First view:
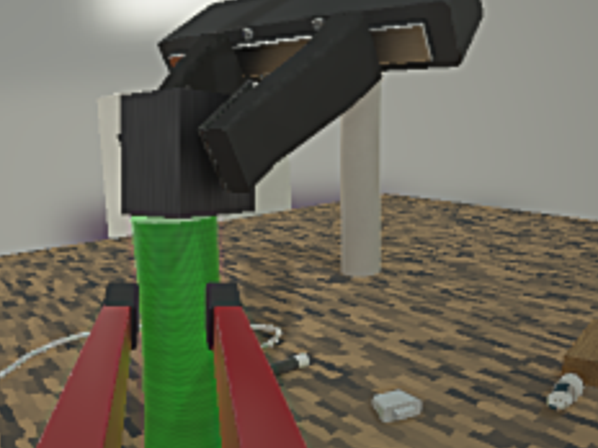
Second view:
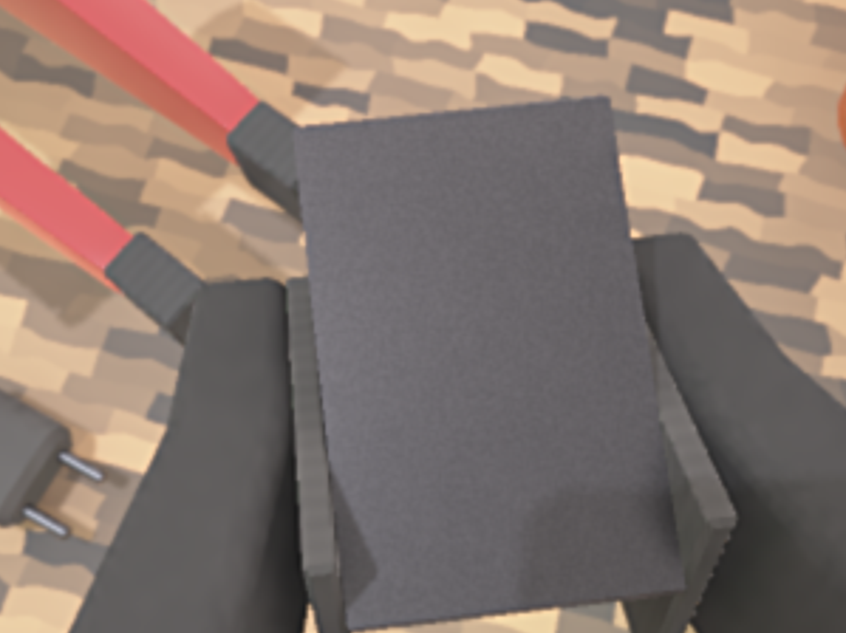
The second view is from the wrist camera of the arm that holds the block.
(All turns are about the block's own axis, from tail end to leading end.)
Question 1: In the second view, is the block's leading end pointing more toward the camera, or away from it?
Away

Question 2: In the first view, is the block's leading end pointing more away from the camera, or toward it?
Toward
